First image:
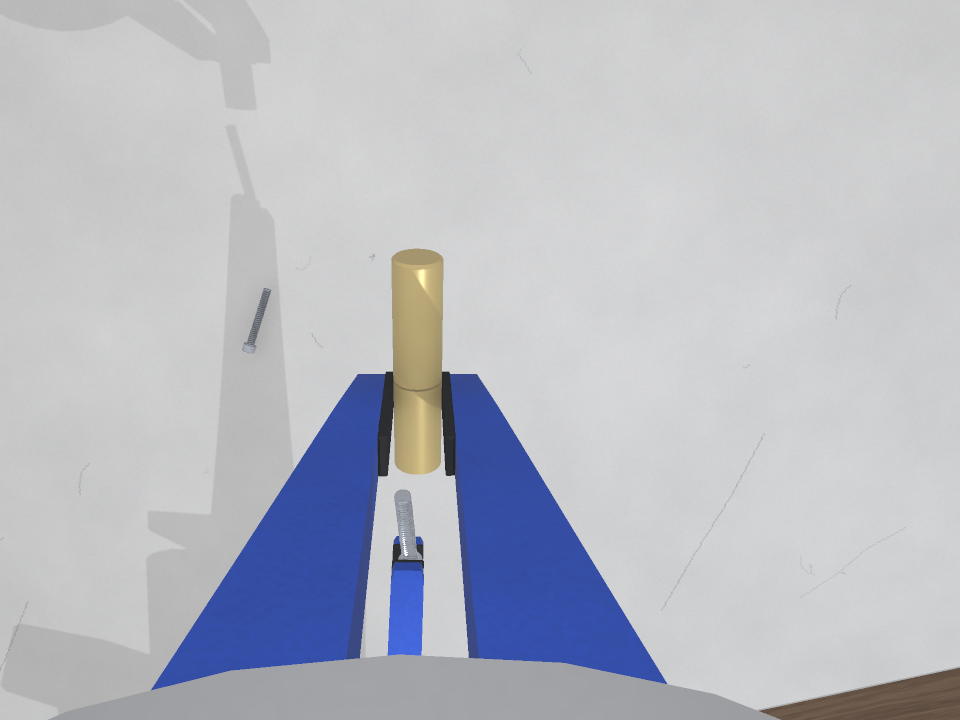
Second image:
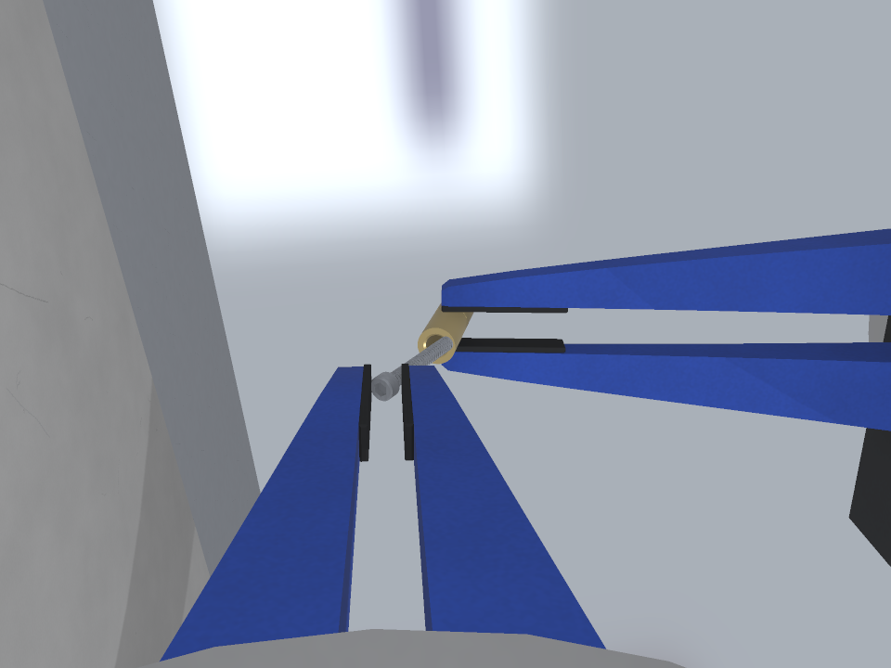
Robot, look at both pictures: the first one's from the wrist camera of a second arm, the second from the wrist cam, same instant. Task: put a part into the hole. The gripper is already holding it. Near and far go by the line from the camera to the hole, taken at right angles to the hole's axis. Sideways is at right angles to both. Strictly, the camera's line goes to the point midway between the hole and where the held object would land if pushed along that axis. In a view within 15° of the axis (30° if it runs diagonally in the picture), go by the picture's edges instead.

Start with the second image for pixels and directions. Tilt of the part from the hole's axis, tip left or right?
Right
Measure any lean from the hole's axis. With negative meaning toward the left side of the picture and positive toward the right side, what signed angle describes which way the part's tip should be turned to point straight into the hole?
-16°
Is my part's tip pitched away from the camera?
No.
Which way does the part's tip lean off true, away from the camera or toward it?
Toward
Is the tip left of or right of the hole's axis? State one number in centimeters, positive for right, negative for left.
0.16
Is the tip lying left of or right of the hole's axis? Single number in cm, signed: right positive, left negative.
0.16
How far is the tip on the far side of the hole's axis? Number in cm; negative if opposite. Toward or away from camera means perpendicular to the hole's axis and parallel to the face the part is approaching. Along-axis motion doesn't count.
-0.37
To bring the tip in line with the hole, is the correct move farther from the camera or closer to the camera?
Farther
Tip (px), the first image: (402, 495)
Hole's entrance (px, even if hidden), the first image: (417, 461)
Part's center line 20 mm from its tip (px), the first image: (409, 556)
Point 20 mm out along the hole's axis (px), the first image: (418, 552)
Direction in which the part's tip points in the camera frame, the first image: [0.00, -0.69, -0.72]
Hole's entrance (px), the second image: (436, 346)
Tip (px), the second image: (447, 343)
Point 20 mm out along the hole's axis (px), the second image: (415, 382)
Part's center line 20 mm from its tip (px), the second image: (392, 381)
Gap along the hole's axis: 0.49 cm
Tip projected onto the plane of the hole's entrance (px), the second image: (451, 335)
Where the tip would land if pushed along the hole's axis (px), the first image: (402, 471)
